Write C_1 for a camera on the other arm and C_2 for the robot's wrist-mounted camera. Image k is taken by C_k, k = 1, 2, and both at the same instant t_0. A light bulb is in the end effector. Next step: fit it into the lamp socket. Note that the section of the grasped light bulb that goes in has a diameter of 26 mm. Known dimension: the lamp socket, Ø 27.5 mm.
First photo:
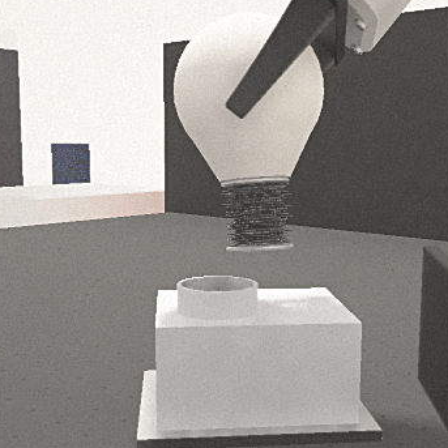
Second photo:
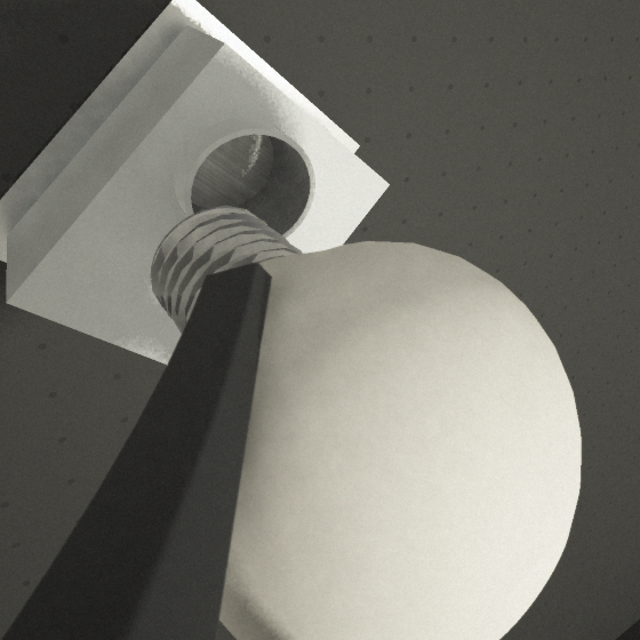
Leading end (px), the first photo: (259, 249)
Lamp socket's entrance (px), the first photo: (217, 283)
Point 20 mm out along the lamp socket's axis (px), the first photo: (217, 230)
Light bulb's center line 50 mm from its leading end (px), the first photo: (250, 113)
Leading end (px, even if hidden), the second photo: (213, 261)
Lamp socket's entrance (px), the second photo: (254, 192)
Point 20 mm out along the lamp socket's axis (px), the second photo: (284, 224)
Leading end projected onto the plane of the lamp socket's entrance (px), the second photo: (197, 237)
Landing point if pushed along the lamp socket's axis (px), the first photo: (259, 285)
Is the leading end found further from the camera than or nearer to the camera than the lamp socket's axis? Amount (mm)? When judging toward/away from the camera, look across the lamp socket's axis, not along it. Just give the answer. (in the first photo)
Nearer, 2 mm
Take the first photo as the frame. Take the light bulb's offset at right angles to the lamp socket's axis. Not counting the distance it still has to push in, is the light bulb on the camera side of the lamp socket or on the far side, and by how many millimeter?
On the camera side, 2 mm.
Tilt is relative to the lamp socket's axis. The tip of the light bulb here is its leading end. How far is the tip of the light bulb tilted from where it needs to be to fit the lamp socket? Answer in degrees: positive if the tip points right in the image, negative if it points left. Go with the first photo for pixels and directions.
+4°
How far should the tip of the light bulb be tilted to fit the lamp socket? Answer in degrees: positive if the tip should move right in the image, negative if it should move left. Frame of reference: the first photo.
-4°
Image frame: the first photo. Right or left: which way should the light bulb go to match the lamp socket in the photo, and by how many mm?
Left, 16 mm
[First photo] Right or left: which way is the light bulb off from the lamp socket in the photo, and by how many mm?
Right, 16 mm
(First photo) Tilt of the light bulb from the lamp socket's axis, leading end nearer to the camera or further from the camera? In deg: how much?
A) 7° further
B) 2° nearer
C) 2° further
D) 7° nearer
D
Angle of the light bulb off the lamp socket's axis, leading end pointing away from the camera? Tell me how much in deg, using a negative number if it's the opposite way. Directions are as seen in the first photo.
-7
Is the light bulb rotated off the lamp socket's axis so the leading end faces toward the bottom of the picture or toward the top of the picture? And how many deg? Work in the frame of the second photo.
Up, 3°
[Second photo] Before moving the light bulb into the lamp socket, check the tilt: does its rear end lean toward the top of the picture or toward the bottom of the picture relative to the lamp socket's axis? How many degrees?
Down, 3°
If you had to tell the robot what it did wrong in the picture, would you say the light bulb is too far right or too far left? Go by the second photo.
I'd say it's too far left.
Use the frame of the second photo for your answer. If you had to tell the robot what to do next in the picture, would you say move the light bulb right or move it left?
I'd say move it right.
